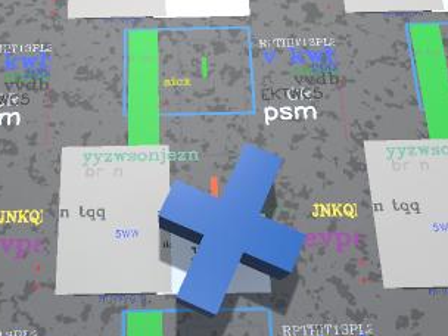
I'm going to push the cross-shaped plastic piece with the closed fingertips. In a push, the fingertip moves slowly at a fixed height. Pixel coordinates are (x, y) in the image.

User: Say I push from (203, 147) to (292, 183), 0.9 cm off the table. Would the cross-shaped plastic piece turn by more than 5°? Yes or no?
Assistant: Yes
